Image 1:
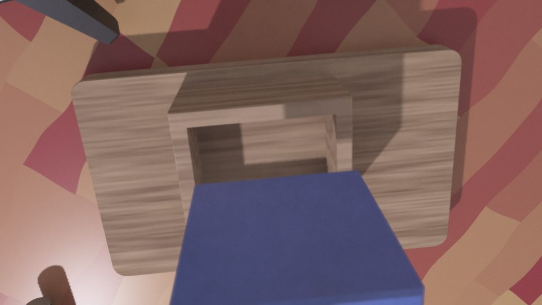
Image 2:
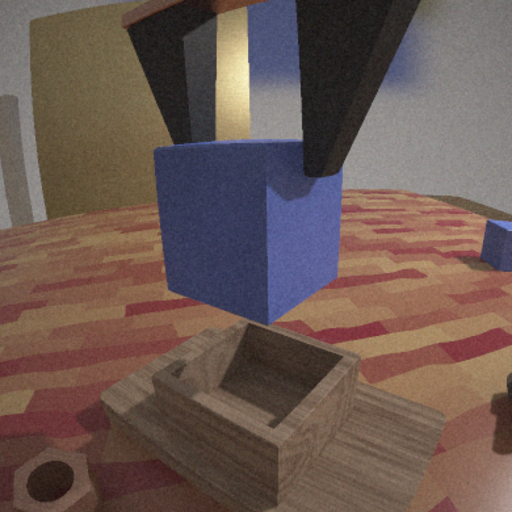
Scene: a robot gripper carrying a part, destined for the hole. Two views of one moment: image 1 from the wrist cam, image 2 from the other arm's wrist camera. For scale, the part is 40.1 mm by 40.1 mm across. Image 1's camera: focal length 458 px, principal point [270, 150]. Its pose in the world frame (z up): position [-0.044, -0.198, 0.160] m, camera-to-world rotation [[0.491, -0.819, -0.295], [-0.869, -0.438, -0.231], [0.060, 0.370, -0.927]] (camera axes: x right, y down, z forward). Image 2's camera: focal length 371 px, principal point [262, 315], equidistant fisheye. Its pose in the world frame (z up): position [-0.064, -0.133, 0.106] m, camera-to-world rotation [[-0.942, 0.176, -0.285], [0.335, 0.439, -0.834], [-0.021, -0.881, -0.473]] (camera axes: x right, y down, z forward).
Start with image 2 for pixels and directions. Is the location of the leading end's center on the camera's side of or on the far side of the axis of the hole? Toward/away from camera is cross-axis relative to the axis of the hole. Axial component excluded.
far side
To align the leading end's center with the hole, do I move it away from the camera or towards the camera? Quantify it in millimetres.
2.4 mm towards
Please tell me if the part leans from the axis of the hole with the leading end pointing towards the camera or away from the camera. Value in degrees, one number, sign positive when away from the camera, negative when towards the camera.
0
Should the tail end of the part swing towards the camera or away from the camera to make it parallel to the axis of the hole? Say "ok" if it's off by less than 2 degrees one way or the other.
ok
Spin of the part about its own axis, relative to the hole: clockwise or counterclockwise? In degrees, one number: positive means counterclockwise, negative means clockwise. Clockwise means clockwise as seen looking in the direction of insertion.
0
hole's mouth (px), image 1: [267, 188]
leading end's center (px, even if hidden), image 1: [281, 244]
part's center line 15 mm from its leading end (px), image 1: [286, 281]
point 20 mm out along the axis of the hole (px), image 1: [271, 219]
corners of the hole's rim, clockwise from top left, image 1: [186, 127], [336, 114], [338, 241], [205, 254]
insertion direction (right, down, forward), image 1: [-0.06, -0.37, 0.93]
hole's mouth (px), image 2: [259, 365]
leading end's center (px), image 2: [254, 285]
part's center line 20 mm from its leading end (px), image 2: [253, 226]
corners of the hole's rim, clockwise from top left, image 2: [170, 373], [248, 322], [344, 356], [274, 429]
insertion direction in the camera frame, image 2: [0.02, 0.88, 0.47]
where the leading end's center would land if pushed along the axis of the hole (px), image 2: [257, 362]
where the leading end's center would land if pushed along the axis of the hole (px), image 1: [273, 192]
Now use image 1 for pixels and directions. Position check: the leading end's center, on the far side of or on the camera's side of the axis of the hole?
far side
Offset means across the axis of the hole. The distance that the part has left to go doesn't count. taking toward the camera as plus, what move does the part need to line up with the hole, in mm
+1.6 mm
